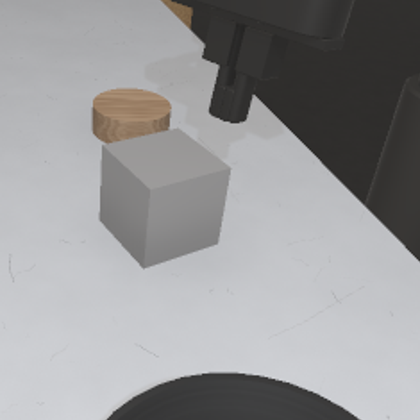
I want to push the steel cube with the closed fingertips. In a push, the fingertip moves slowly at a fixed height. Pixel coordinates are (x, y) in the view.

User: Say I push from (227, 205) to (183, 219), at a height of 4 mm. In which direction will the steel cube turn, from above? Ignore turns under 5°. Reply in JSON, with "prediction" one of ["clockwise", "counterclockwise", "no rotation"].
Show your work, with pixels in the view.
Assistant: In the view, it goes mostly left.
The center of mass is at (161, 195). Projected to the push's height, it's at (158, 226).
The push's line passes through the center of mass.
Pushing left, through the center of mass, slides it with almost no turn.
Answer: {"prediction": "no rotation"}
